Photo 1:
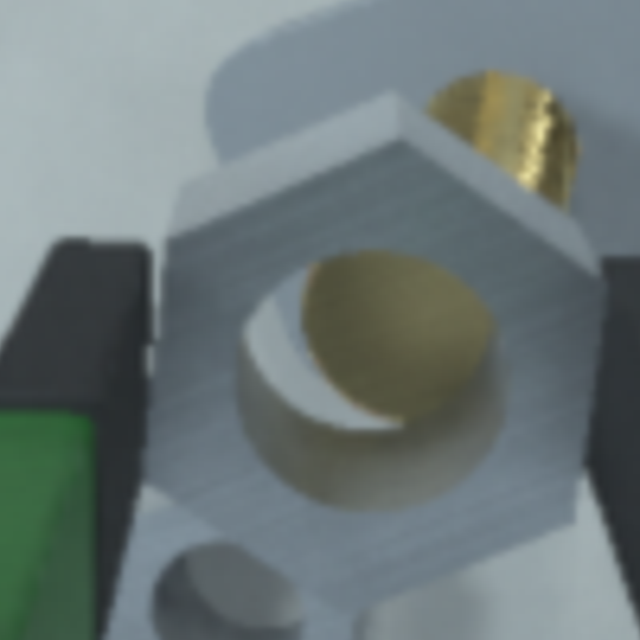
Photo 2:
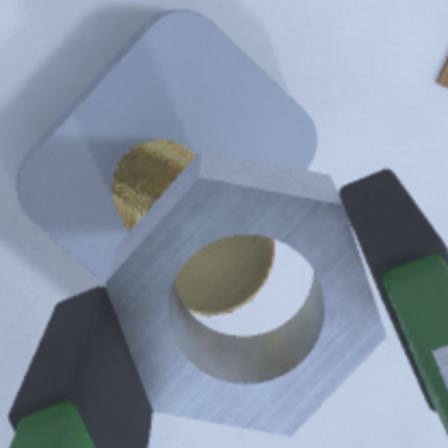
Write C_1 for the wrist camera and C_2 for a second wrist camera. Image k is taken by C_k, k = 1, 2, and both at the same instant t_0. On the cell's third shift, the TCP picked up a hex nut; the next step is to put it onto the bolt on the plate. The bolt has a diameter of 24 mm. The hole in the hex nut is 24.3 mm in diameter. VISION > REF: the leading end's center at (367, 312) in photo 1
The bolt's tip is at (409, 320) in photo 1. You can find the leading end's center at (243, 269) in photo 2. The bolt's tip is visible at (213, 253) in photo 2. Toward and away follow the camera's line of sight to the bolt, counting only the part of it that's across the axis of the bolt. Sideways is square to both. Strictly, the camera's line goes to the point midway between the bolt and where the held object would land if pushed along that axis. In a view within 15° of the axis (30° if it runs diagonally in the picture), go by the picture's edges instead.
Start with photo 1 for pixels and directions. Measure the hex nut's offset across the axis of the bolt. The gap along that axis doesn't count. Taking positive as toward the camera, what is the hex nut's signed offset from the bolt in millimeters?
+1 mm
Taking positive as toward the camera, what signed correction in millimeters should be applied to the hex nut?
-1 mm
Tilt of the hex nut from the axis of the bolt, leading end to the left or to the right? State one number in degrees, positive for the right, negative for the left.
-10
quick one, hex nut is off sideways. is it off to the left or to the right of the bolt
to the left
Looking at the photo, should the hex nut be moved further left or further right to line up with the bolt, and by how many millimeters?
Further right, 4 mm
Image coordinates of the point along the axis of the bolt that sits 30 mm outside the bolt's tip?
(356, 424)
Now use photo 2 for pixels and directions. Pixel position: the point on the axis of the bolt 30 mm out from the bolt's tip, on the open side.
(247, 295)
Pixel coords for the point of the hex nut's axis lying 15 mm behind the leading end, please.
(245, 298)
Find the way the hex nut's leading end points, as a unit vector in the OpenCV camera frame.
[0.00, -0.21, 0.98]
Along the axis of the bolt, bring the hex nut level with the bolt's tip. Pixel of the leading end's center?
(235, 259)
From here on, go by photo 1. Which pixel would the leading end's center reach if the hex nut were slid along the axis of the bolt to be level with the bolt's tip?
(380, 290)
